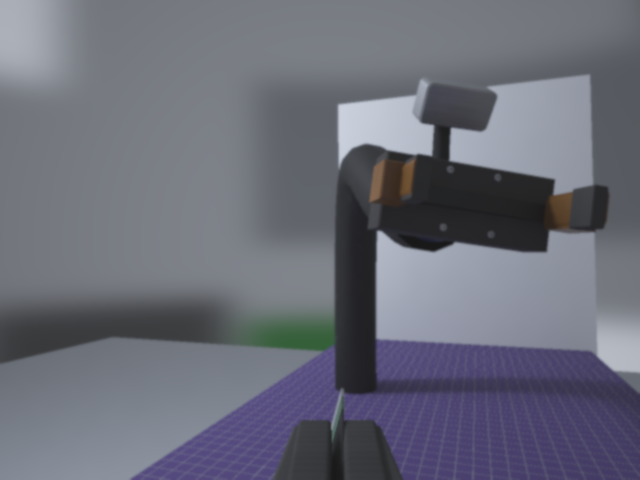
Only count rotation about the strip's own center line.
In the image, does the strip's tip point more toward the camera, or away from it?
Away

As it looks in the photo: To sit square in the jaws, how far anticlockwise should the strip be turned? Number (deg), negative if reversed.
15

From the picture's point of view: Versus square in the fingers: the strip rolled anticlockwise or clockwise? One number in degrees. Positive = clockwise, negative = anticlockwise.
15
